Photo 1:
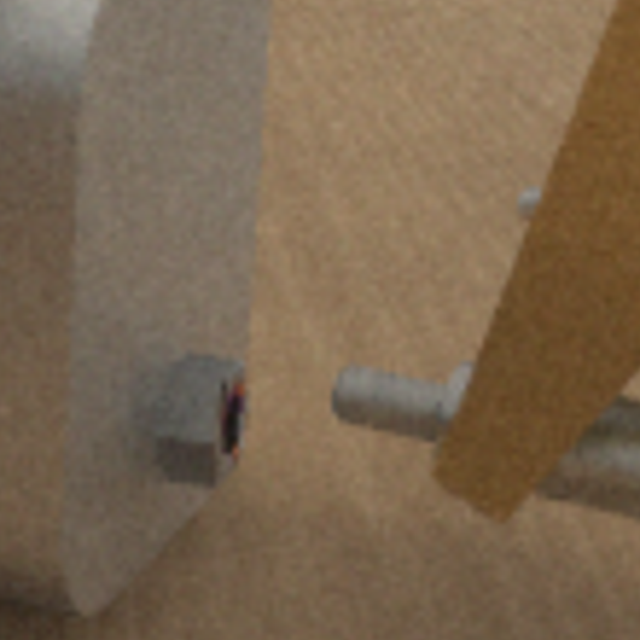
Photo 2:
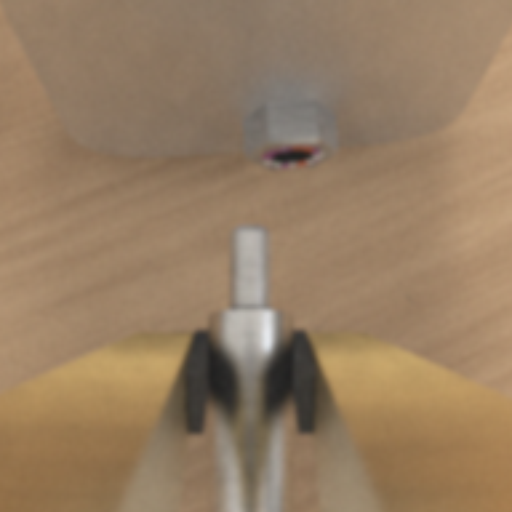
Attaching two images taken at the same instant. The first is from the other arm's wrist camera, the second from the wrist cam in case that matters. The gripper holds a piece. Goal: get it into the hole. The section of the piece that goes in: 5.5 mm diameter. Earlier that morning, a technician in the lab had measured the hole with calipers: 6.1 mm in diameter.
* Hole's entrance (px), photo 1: (232, 424)
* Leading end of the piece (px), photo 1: (337, 391)
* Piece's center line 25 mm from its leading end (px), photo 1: (603, 451)
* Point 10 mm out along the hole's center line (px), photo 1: (332, 439)
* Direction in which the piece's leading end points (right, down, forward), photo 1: [-0.90, -0.21, 0.37]
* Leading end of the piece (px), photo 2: (250, 228)
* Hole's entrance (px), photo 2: (292, 156)
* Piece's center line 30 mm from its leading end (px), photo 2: (250, 466)
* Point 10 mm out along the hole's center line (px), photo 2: (297, 226)
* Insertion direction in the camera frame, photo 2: [-0.06, -0.96, 0.28]
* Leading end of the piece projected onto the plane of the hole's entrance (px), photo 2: (245, 141)
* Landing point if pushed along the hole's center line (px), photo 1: (217, 373)

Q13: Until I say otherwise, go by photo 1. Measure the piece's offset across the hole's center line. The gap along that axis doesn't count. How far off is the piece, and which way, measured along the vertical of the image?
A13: 4.7 mm toward the top

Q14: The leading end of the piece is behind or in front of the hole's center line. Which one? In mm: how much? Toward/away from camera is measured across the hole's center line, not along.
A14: In front, 8.3 mm

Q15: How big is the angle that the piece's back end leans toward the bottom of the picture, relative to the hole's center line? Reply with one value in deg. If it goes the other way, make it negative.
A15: 5

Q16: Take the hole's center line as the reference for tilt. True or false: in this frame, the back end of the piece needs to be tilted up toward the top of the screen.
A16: True
